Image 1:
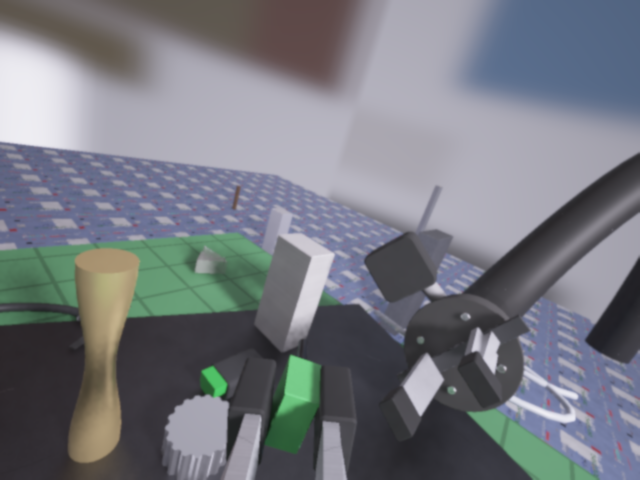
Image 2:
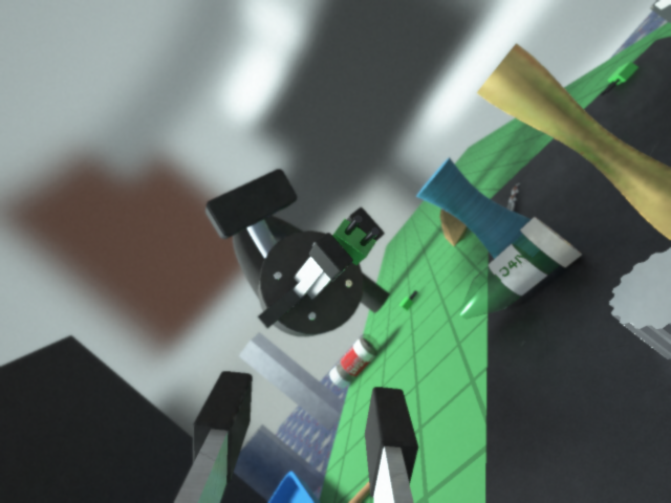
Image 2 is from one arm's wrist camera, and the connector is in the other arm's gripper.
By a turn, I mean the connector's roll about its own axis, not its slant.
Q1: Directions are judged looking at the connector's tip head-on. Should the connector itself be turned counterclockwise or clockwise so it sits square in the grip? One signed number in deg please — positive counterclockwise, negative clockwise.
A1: -14

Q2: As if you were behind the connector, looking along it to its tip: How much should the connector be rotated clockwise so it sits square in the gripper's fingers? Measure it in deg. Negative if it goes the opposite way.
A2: -14
